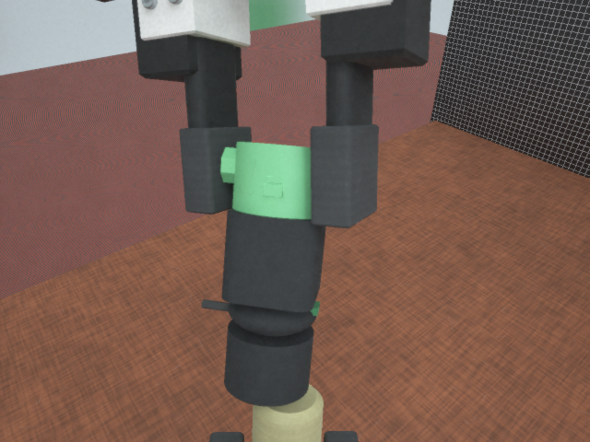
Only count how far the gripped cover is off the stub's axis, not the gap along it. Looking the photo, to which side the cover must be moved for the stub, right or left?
Right
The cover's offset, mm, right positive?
-6 mm
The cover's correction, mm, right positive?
6 mm
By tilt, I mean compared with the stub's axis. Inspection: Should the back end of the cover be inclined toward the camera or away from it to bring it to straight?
The back end should be inclined 5° toward the camera.
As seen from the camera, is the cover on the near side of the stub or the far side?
far
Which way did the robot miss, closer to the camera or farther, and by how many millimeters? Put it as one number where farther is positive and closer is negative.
+3 mm
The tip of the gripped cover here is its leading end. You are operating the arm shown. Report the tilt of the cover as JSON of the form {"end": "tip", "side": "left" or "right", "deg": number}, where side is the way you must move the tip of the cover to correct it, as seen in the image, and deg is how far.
{"end": "tip", "side": "right", "deg": 3}
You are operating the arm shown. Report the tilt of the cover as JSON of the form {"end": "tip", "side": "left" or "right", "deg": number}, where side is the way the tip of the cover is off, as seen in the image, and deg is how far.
{"end": "tip", "side": "left", "deg": 3}
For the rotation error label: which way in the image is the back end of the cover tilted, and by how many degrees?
Right, 3°
